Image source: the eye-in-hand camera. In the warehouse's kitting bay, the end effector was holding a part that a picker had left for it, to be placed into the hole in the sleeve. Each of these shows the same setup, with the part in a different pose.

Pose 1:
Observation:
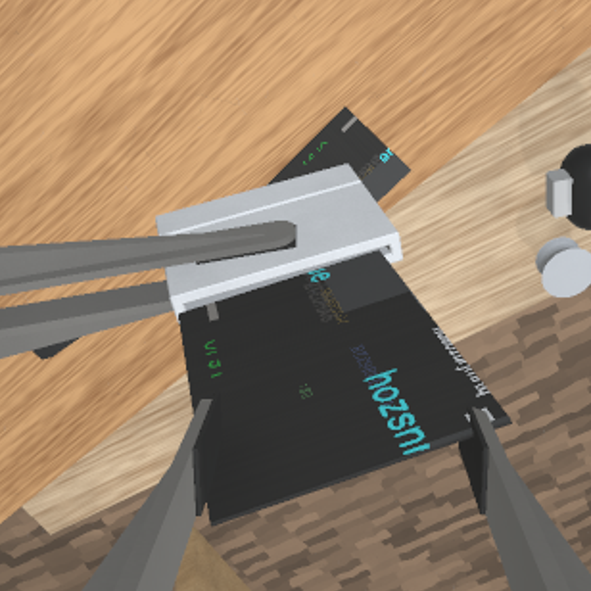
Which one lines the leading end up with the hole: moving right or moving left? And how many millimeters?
2.7 mm right

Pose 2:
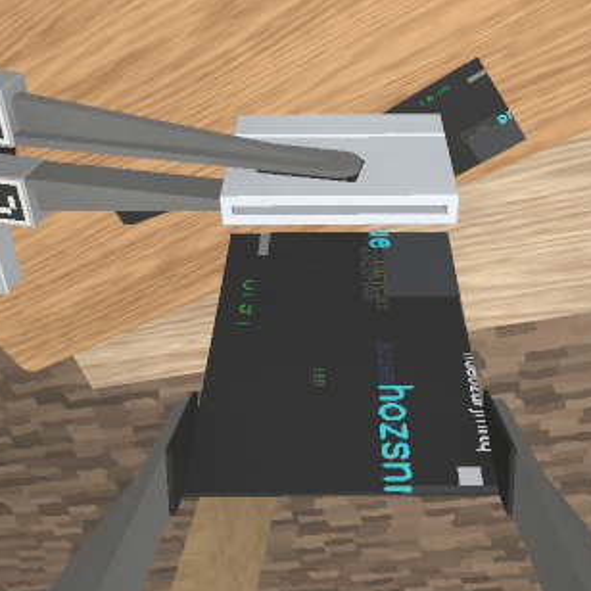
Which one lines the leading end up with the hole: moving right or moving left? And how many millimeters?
0.0 mm

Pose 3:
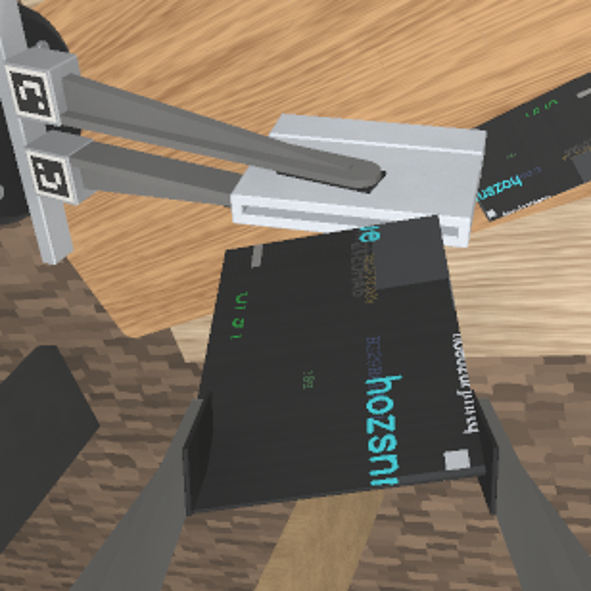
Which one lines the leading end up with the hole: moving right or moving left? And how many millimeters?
2.7 mm right

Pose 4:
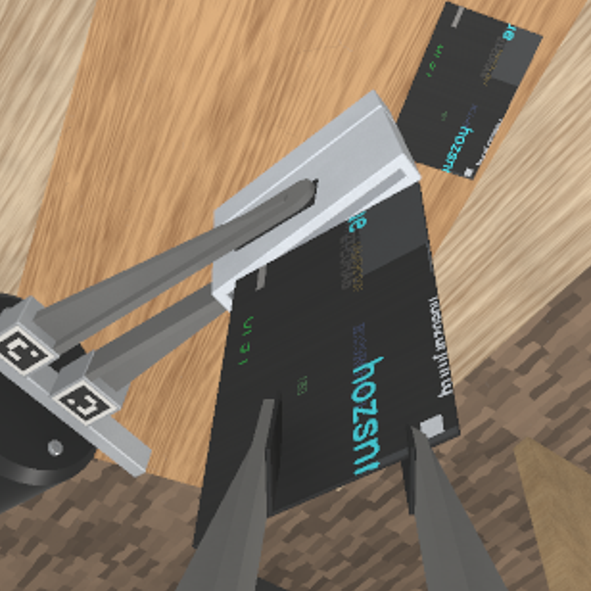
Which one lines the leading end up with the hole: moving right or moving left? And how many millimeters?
2.8 mm left
